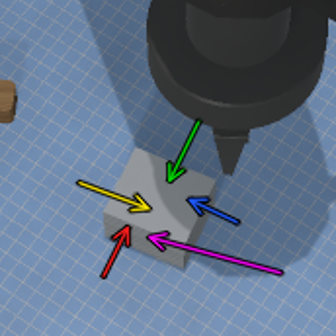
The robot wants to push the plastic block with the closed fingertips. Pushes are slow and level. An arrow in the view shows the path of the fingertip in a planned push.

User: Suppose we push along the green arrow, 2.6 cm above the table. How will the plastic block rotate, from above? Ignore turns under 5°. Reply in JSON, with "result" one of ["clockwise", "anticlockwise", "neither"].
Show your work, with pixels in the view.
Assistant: The push goes from (198, 121) to (169, 180).
In the view, it goes mostly down.
The center of mass is at (159, 208). Projected to the push's height, it's at (159, 201).
The push's line passes through the center of mass.
Pushing down, through the center of mass, slides it with almost no turn.
Answer: {"result": "neither"}
